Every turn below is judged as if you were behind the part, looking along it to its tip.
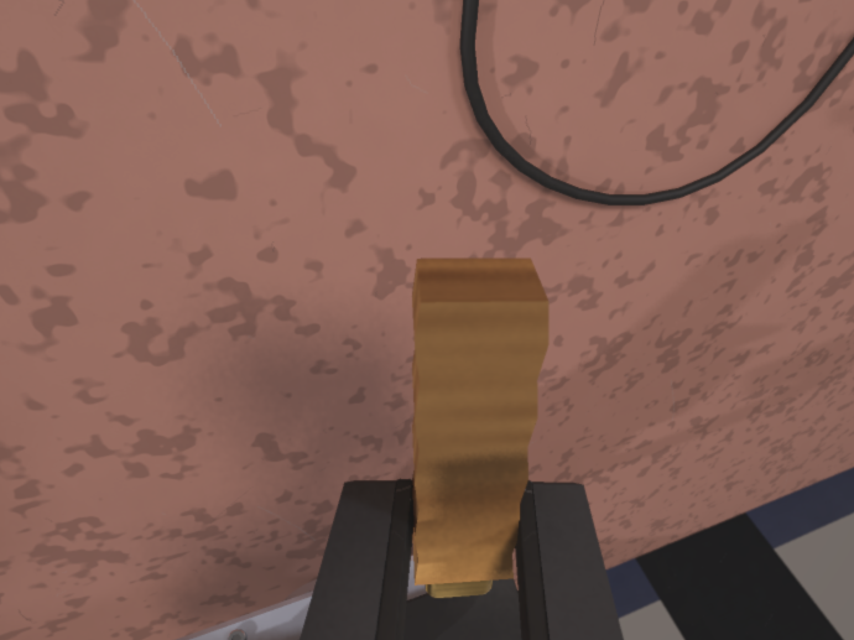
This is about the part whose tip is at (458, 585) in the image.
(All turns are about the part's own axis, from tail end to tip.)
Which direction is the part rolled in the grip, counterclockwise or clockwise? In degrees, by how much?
6° counterclockwise
